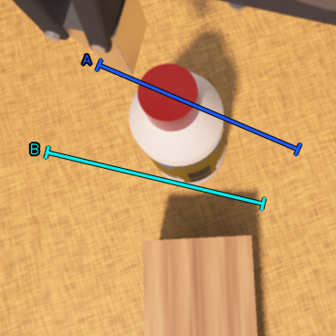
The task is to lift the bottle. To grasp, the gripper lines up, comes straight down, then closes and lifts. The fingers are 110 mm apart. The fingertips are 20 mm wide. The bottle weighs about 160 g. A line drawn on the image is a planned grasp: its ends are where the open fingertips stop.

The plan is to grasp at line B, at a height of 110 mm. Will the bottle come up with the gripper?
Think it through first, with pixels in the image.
Open fingertips: [47, 152] and [263, 203]
Way in: clear.
Between the pads: nothing. They close 12 mm to the side of it.
Answer: No.
